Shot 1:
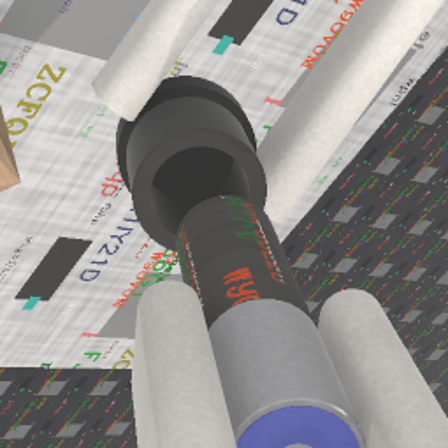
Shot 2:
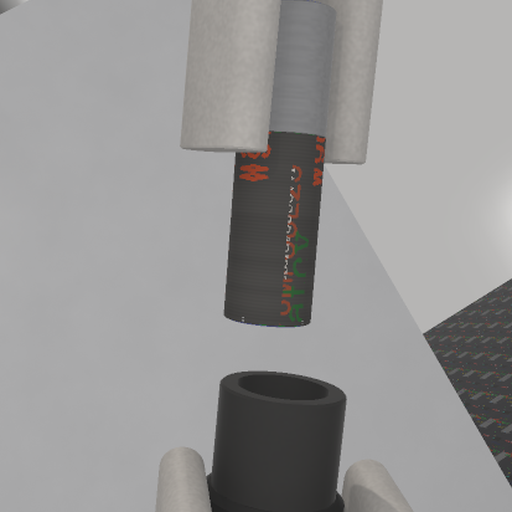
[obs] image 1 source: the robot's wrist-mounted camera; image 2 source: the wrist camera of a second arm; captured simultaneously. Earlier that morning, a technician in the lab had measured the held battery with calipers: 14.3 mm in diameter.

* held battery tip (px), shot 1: (224, 240)
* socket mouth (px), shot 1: (199, 193)
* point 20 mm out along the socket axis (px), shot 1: (217, 249)
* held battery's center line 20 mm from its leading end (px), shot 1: (247, 310)
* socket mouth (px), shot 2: (282, 386)
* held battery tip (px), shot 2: (266, 320)
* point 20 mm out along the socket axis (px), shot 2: (294, 267)
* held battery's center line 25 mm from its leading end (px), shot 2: (278, 168)
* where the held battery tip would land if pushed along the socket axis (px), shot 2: (260, 383)
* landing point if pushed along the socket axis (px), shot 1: (215, 211)
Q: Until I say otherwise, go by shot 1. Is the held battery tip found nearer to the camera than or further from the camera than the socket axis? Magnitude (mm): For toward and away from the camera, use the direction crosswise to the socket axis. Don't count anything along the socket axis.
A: further, 3.4 mm
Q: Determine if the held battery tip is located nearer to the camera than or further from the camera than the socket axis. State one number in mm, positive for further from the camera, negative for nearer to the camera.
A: 3.4
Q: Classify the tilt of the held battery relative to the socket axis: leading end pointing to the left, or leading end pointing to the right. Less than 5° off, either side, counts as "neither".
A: neither
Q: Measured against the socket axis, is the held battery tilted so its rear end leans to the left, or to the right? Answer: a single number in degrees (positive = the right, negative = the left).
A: 0
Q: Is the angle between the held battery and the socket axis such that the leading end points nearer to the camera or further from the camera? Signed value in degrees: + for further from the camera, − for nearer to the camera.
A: -1
